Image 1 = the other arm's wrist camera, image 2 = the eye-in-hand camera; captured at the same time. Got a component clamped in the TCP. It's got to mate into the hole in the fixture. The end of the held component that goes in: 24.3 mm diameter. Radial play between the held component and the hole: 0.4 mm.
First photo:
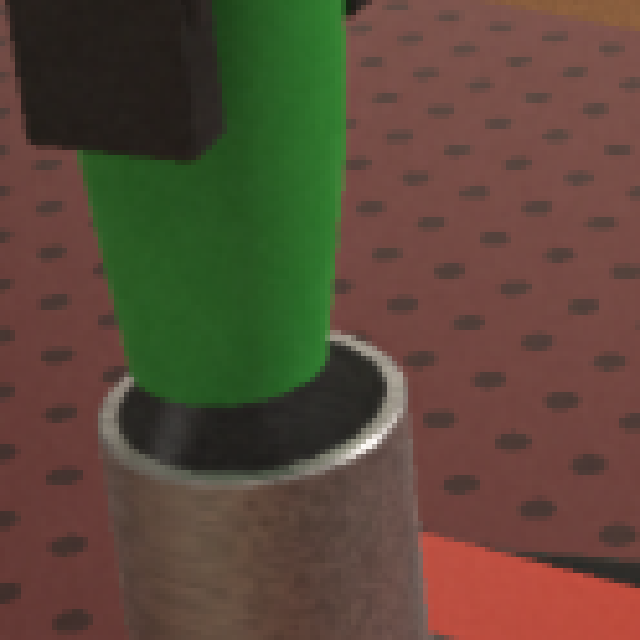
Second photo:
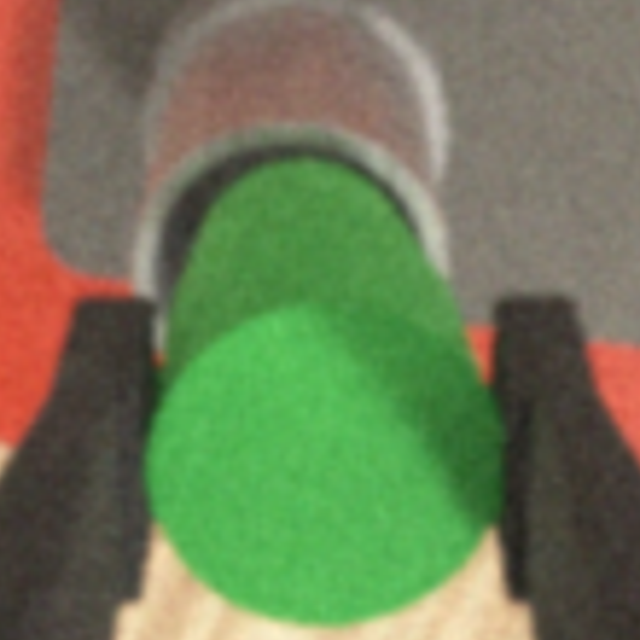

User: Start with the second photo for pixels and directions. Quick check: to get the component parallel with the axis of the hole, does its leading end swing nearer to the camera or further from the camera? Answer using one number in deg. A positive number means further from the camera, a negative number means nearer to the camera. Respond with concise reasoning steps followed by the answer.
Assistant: If it were straight, the component would be seen about 19° from end-on
It's seen about 20° from end-on
Its tail end leans 20 - 19 = 1° further from the camera, so its leading end points nearer to the camera
Answer: 1
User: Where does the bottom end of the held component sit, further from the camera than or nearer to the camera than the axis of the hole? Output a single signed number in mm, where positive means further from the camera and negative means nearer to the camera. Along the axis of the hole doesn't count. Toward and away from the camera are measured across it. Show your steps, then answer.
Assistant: The second photo: leading end at [301, 260], hole at [289, 275]
The first photo: leading end at [228, 358], hole at [252, 400]
Let g be the gap along the axis, d the offset away from the second photo's camera, and s the offset to the right in the second photo
s ≈ 1.0 mm
In the second photo it looks -1.4 mm out along the axis: 0.34 g + 0.94 d - 0.01 s = -1.4
In the first photo it looks 4.1 mm out along the axis: 0.87 g - 0.26 d + 0.42 s = 4.1
Solving: g = 3.4 mm, d = -2.7 mm
Answer: -2.7
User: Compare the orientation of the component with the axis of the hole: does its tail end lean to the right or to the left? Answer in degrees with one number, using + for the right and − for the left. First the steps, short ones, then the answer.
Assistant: Leading end at [301, 260]
30 mm back along its center line: [318, 396]
If it were straight, that would be at [298, 390]
The difference has a component of 20.8 px to the right
At about 13.06 px/mm, that's 20.8 / 13.06 = 1.6 mm
Its tail end leans asin(1.6 / 30) = 3° that way, so its leading end points to the left
Answer: 3
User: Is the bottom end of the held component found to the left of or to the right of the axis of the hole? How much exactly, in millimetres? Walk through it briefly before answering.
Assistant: Leading end at [301, 260], hole at [289, 275]
Gap along the axis ≈ 3.4 mm
Pushed straight in, it lands at [301, 247]
Its miss has a component of 11.2 px to the right
Scale that way ≈ 11.12 px/mm
Offset = 11.2 / 11.12 = 1.0 mm
Answer: right, 1.0 mm
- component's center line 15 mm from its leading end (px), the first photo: [217, 208]
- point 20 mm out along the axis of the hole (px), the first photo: [229, 204]
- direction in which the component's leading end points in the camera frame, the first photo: [0.04, 0.95, 0.31]
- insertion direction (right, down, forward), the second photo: [0.00, -0.39, 0.92]
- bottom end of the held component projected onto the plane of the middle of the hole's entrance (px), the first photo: [232, 390]
